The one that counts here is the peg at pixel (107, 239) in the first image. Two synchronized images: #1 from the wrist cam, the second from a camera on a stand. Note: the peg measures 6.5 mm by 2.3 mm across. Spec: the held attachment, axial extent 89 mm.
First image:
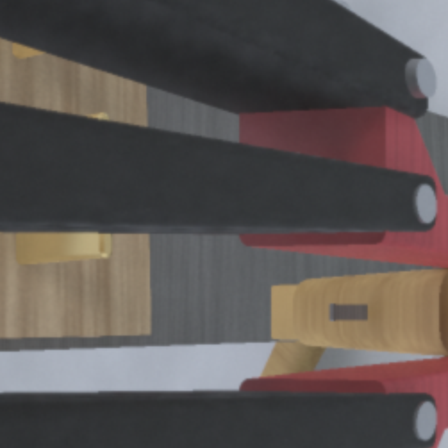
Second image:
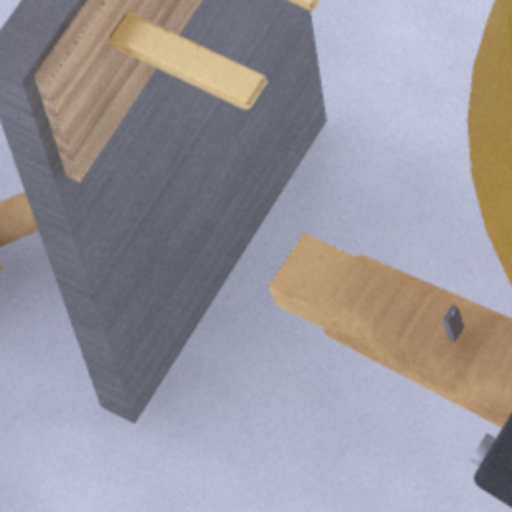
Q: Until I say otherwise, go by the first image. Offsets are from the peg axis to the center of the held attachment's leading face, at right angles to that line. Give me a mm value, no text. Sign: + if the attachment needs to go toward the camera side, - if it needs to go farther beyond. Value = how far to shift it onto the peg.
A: 26.7
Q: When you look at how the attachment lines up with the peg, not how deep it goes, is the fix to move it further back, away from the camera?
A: No
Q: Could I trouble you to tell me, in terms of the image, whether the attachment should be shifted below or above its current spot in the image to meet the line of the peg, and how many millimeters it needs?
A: Above, 16.3 mm
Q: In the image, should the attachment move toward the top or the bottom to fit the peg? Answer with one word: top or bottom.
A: top
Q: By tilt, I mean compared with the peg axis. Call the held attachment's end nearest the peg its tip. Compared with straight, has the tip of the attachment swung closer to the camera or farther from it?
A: farther
